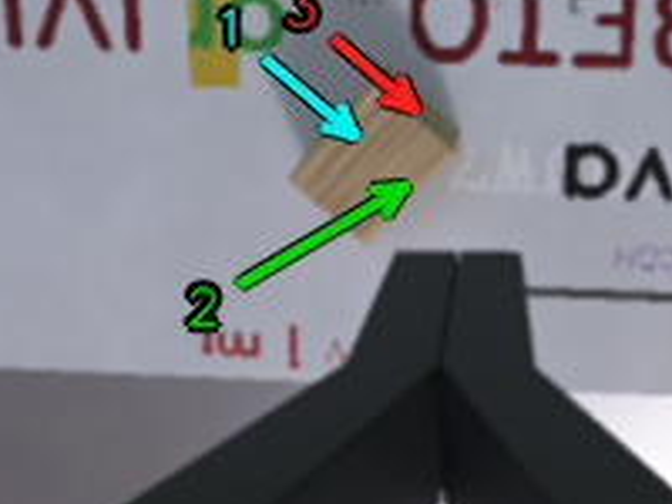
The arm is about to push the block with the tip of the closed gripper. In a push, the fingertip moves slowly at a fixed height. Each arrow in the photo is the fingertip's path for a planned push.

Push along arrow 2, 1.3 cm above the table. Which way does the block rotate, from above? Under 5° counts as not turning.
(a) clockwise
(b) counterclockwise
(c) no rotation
b
